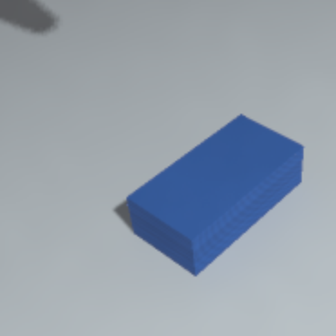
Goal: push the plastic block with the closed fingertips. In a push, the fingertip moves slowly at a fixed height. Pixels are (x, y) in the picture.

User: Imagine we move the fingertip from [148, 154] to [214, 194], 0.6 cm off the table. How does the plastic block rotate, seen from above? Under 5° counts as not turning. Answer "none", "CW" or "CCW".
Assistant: none
